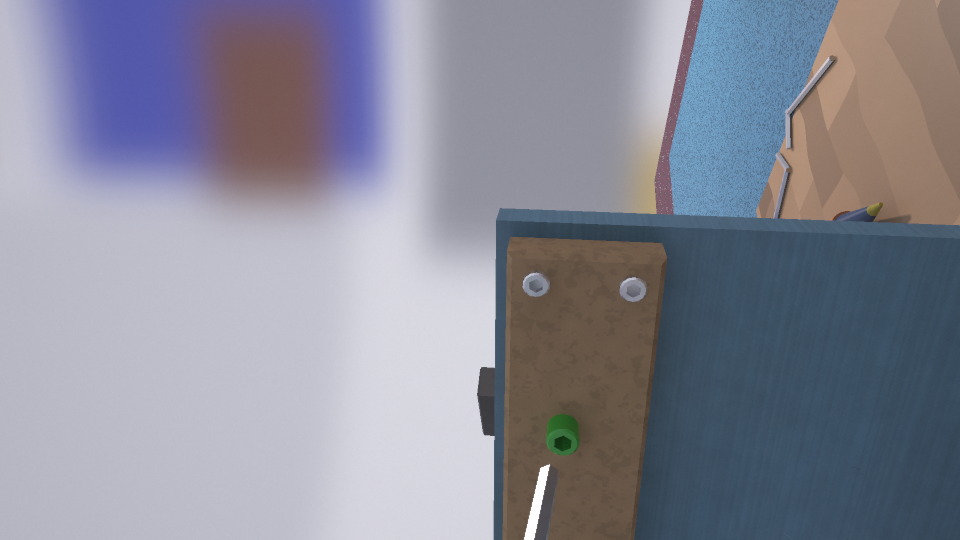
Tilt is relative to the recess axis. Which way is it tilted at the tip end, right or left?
right
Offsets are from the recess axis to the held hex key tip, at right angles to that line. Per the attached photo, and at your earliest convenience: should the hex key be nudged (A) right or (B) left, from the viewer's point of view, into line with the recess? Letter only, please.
A
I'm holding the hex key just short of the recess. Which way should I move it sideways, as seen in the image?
Right.
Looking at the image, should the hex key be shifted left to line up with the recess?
No
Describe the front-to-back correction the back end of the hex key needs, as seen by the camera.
Leaning away from the camera
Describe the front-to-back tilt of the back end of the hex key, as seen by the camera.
Leaning toward the camera
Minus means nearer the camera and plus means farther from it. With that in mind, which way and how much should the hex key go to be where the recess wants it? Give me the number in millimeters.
+5.8 mm
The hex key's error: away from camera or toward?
Toward the camera.
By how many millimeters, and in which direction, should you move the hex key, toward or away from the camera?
5.8 mm away from the camera
